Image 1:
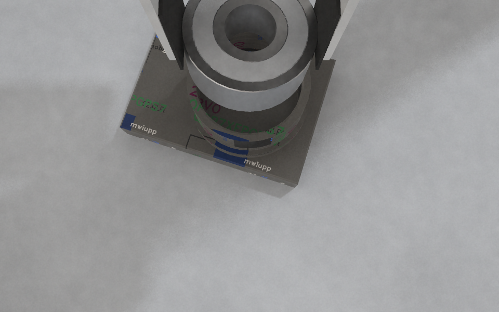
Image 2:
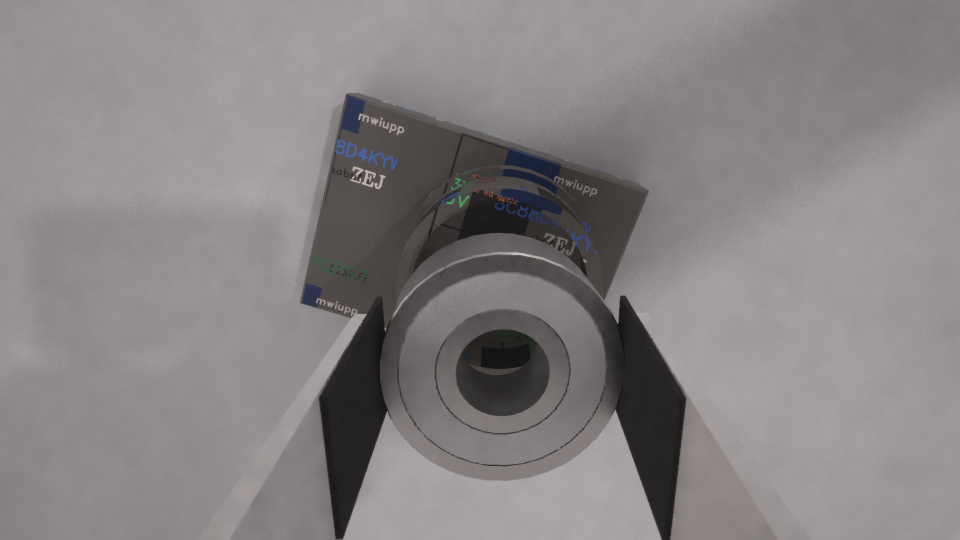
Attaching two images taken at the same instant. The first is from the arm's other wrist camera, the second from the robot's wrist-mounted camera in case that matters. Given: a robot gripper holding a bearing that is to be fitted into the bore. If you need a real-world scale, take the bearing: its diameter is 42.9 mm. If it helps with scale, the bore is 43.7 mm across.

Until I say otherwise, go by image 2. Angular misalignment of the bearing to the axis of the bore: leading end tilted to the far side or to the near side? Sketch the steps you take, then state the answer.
Leading end at (497, 337)
10 mm back along its center line: (500, 357)
If it were straight, that would be at (497, 360)
The difference has a component of 2.9 px to the near side
At about 4.88 px/mm, that's 2.9 / 4.88 = 0.6 mm
Its back end leans asin(0.6 / 10) = 3° that way, so its leading end points to the far side
So: Far side

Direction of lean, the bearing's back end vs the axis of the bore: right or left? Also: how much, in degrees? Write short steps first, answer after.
Leading end at (497, 337)
10 mm back along its center line: (500, 357)
If it were straight, that would be at (497, 360)
The difference has a component of 3.0 px right
At about 5.4 px/mm, that's 3.0 / 5.4 = 0.6 mm
Its back end leans asin(0.6 / 10) = 3° that way, so its leading end points left
So: Right, 3 deg

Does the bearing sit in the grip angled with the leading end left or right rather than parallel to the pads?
Left
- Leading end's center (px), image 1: (247, 53)
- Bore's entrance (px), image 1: (248, 80)
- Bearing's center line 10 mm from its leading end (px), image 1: (249, 39)
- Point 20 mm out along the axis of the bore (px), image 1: (248, 61)
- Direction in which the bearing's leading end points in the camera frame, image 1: [-0.06, 0.24, 0.97]
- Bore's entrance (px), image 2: (499, 291)
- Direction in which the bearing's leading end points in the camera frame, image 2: [-0.03, -0.27, 0.96]
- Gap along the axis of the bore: 27.6 mm
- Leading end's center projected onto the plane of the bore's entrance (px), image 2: (497, 291)
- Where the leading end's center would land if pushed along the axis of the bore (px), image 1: (247, 80)
